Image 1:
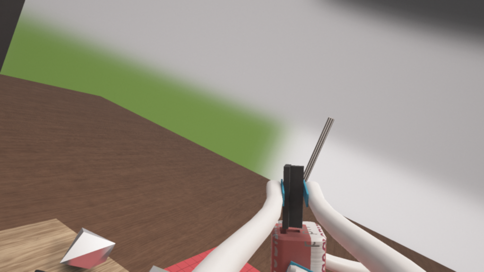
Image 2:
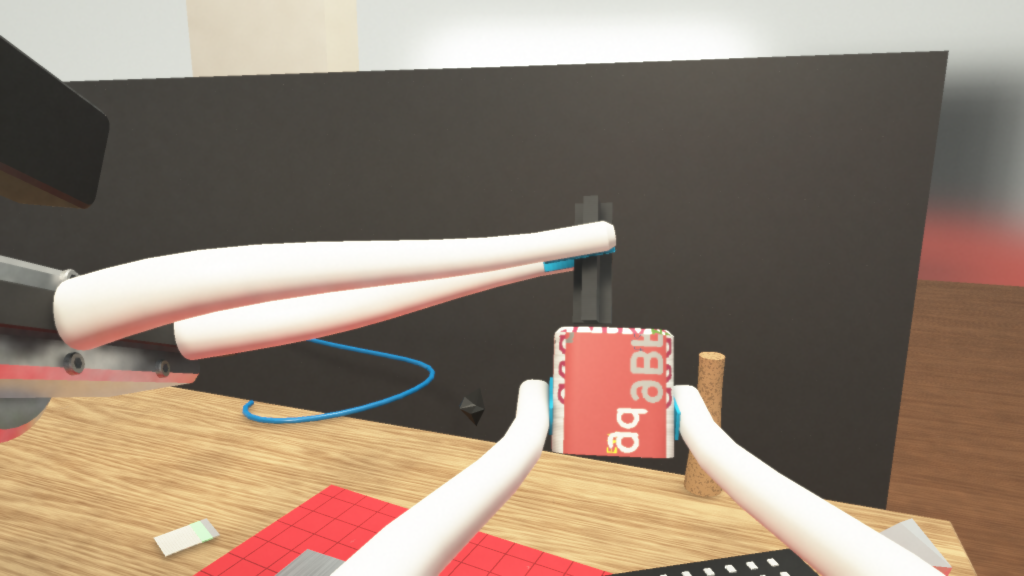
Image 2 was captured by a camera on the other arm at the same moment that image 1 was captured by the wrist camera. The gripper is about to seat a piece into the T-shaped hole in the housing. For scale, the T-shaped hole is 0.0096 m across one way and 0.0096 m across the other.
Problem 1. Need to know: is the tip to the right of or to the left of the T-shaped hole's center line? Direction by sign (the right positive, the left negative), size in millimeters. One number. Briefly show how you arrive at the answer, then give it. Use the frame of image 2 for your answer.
Tip at [590, 322], T-shaped hole at [595, 333]
Gap along the axis ≈ 2.6 mm
Pushed straight in, it lands at [590, 333]
Its miss has a component of 5.3 px to the left
Scale that way ≈ 4.28 px/mm
Offset = 5.3 / 4.28 = 1.2 mm
=> -1.2

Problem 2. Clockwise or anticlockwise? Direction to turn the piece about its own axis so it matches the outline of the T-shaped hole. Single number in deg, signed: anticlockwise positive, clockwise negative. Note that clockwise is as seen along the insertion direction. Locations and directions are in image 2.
10

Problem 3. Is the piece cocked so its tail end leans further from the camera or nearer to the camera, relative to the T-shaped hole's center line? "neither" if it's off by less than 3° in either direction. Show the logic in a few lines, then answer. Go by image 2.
Tip at [590, 322]
20 mm back along its center line: [592, 239]
If it were straight, that would be at [592, 239]
The difference has a component of 0.0 px further from the camera
At about 0.94 px/mm, that's 0.0 / 0.94 = 0.0 mm
Its tail end leans asin(0.0 / 20) = 0° that way
=> neither

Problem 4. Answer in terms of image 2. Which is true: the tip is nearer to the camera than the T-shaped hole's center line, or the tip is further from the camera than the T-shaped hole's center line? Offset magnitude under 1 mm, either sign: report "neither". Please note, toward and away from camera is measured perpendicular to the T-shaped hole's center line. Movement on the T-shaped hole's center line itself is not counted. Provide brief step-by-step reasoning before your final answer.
Image 2: tip at [590, 322], T-shaped hole at [595, 333]
Image 1: tip at [292, 226], T-shaped hole at [289, 230]
Let g be the gap along the axis, d the offset away from image 2's camera, and s the offset to the right in image 2
s ≈ -1.2 mm
In image 2 it looks 2.7 mm out along the axis: 1.0 g - 0.09 d = 2.7
In image 1 it looks 1.4 mm across the axis (right is positive): -1.0 d - 0.02 s = 1.4
Solving: g = 2.6 mm, d = -1.4 mm
=> nearer
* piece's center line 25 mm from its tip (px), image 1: [293, 175]
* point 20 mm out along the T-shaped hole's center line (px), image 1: [290, 190]
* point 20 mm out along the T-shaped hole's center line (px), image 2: [597, 250]
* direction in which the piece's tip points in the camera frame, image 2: [-0.04, 0.99, -0.16]
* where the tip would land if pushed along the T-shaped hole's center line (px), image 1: [292, 231]
